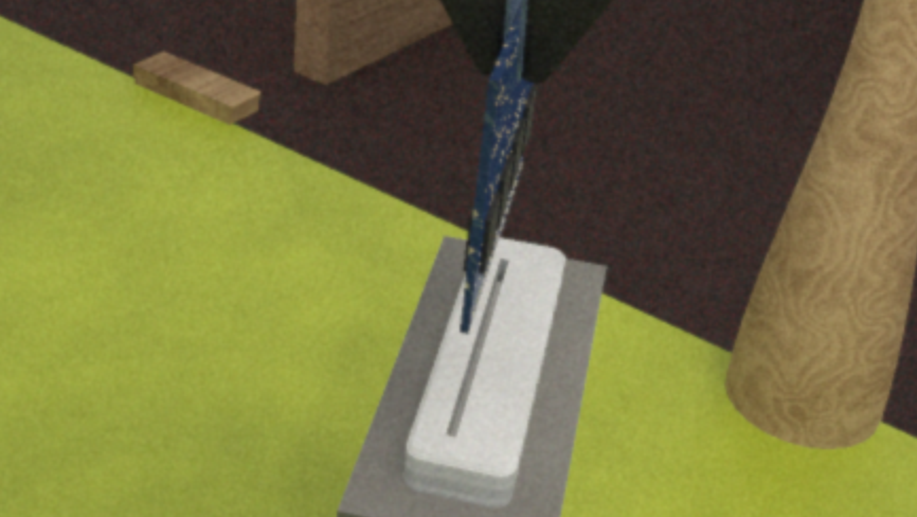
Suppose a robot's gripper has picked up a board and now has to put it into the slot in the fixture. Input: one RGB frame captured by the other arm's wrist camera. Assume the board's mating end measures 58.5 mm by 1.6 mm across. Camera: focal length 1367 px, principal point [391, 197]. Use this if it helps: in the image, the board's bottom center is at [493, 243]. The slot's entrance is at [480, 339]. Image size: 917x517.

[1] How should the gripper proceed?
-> It's lined up and straight, so slide it straight in.
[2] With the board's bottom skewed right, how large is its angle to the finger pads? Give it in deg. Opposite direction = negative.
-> 0
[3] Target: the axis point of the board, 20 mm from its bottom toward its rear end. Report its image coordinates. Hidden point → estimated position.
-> [505, 148]
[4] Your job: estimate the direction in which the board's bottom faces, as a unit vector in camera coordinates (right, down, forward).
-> [-0.07, 0.86, 0.51]
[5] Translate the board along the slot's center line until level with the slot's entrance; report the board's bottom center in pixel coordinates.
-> [480, 339]
